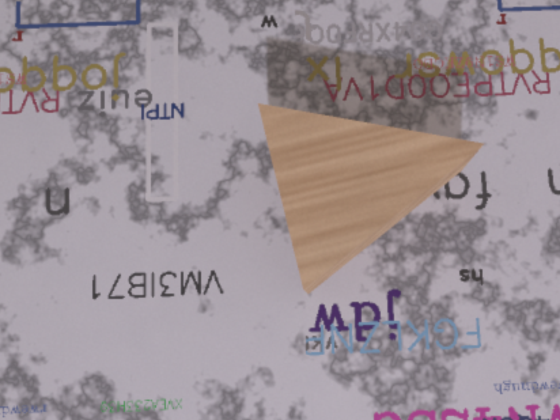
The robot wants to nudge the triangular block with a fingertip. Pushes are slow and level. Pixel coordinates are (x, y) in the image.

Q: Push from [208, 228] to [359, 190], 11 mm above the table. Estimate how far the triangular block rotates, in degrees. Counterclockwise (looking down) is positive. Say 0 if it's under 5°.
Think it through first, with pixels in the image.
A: In the image, it goes mostly right.
The center of mass is at [347, 189].
The push's line passes through the center of mass.
Pushing right, through the center of mass, slides it with almost no turn.
Answer: 0
